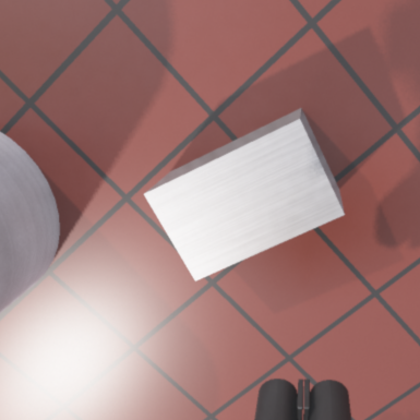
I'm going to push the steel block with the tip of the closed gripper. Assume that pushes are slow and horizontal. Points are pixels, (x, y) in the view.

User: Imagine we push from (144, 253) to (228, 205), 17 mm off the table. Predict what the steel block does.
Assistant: It slides along with almost no turn.
